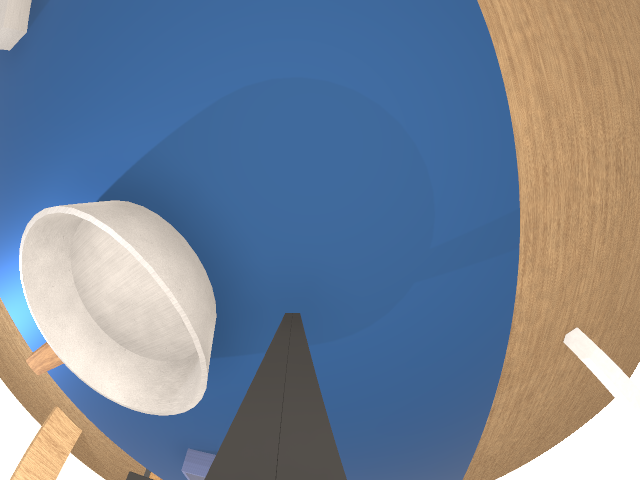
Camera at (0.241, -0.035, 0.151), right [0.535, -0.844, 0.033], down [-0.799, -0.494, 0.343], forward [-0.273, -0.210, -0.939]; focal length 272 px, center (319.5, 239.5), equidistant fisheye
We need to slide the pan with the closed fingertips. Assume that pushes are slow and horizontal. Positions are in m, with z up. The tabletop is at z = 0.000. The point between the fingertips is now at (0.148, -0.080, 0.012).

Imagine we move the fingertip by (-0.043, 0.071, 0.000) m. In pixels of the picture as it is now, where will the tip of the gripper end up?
(173, 311)

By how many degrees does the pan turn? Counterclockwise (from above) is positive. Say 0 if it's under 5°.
0
